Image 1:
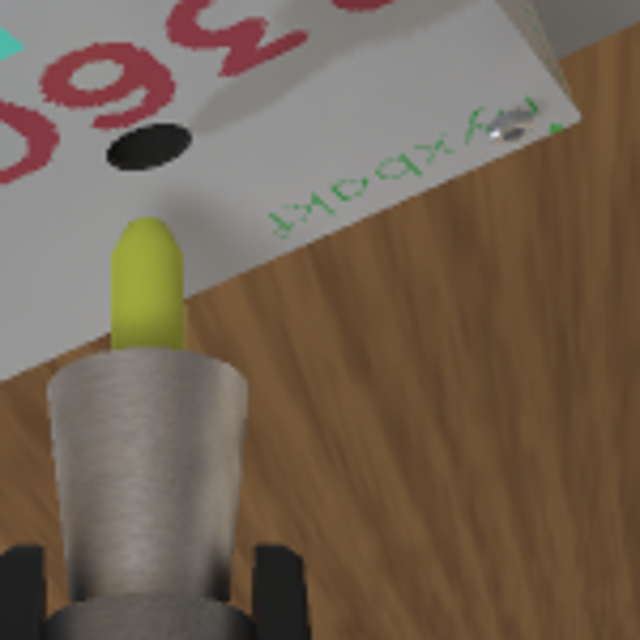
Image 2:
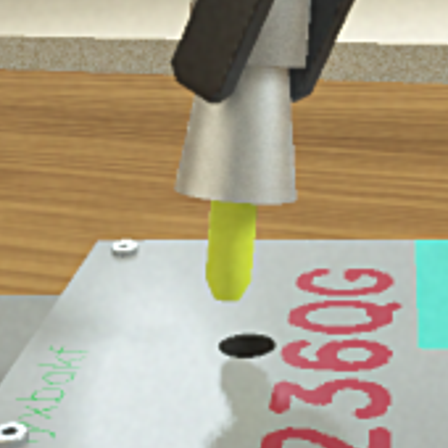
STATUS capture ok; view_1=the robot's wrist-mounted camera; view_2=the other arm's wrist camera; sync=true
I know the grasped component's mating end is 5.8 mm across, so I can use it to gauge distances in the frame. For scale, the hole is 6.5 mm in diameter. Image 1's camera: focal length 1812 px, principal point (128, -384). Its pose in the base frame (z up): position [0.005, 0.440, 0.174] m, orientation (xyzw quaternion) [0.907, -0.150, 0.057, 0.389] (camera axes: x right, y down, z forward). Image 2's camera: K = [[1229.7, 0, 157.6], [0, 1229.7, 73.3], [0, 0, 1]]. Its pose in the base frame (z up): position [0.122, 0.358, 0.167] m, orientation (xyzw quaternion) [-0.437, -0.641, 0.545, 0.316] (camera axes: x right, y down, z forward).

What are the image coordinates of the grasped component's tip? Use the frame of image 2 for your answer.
(226, 298)
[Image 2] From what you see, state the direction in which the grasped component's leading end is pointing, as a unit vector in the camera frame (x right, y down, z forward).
[-0.08, 1.00, 0.04]
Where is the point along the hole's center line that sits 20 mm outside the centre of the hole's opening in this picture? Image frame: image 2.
(237, 190)
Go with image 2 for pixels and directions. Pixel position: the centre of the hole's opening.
(246, 345)
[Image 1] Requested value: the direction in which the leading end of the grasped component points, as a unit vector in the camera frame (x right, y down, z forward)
[0.00, -0.70, 0.72]
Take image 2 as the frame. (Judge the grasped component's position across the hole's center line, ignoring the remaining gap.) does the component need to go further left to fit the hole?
no
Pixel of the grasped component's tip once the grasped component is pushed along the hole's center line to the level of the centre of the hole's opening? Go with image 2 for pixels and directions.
(228, 335)
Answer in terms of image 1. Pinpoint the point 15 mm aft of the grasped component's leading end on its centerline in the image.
(148, 415)
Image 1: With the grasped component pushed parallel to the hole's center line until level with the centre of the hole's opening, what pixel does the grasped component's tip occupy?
(133, 172)
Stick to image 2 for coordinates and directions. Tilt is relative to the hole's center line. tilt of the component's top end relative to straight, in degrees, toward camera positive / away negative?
-10.0°
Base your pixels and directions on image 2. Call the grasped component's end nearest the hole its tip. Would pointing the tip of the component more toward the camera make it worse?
Yes
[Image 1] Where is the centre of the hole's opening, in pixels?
(148, 147)
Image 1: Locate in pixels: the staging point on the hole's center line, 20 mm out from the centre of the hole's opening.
(210, 388)
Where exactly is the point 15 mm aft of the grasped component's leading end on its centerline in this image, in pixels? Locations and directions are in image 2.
(236, 179)
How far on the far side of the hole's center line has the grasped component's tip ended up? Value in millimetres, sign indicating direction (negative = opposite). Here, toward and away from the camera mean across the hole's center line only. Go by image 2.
3.2
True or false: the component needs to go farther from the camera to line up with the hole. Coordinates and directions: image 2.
False
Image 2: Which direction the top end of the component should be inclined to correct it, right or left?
It should be inclined to the left.
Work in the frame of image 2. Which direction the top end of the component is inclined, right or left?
It is inclined to the right.
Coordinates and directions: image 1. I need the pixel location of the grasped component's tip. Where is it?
(147, 227)
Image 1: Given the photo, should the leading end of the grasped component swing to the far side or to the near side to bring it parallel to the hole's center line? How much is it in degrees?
2.4° to the near side
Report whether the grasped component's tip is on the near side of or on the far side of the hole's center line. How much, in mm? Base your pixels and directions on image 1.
3.4 mm to the far side
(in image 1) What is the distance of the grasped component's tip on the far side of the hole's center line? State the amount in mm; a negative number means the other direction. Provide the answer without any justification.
3.4
